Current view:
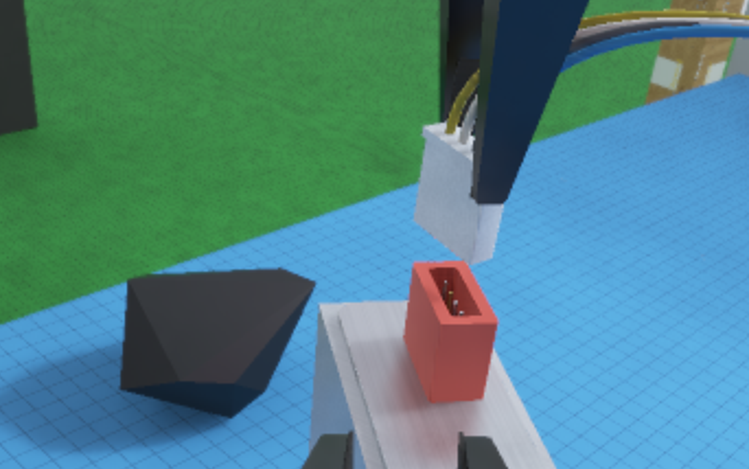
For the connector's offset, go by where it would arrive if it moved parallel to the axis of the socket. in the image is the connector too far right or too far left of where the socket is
too far left
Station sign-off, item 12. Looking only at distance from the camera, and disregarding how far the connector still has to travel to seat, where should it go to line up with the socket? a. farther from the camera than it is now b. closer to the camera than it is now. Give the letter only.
b
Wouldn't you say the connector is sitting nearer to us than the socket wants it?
No
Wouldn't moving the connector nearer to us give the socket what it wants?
Yes
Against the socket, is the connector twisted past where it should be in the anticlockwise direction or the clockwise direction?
anticlockwise
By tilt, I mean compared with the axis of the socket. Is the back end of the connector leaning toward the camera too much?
Yes
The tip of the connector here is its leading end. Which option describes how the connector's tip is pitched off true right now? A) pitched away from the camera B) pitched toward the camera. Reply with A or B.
A
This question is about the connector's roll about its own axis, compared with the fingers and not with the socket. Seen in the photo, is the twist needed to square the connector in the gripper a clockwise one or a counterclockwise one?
It's a clockwise twist.
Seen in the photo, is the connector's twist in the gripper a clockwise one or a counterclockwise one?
It's a counterclockwise twist.
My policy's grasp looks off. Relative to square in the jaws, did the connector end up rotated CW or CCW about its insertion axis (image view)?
CCW
